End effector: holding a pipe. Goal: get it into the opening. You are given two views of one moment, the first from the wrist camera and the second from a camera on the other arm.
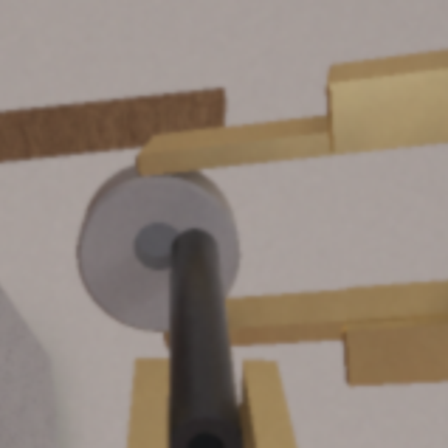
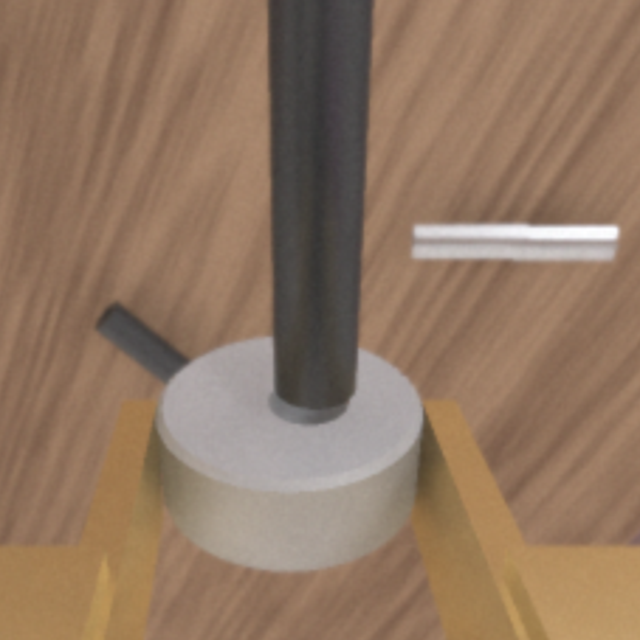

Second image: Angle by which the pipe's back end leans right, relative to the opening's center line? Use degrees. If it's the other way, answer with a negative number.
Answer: 0
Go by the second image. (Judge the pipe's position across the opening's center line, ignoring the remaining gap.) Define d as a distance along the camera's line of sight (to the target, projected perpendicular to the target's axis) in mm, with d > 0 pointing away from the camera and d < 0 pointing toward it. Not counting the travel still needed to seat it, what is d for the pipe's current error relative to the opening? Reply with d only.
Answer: -9
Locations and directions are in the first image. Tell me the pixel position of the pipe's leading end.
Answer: [194, 252]
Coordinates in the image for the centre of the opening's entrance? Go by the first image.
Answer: [158, 246]
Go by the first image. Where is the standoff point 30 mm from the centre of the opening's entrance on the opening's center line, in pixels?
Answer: [156, 292]
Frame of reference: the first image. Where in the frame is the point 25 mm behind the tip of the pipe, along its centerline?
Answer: [196, 291]
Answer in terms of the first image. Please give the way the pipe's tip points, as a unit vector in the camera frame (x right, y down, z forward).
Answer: [0.01, -0.46, 0.89]
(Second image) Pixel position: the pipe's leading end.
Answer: [314, 385]
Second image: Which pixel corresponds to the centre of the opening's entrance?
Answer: [308, 401]
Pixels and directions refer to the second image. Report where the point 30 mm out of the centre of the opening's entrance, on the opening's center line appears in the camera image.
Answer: [310, 214]
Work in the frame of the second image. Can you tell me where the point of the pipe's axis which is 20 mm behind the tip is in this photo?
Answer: [316, 252]
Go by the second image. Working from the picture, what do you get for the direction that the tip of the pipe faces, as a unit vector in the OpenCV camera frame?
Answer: [0.03, 0.82, 0.57]
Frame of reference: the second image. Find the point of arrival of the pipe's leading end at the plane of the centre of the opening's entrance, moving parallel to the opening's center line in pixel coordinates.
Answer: [314, 435]
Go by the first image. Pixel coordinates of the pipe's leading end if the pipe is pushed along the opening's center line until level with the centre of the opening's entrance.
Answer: [193, 240]
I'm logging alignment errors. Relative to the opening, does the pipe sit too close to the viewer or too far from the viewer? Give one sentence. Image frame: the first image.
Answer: It sits too close to the viewer.
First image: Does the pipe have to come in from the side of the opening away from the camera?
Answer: No
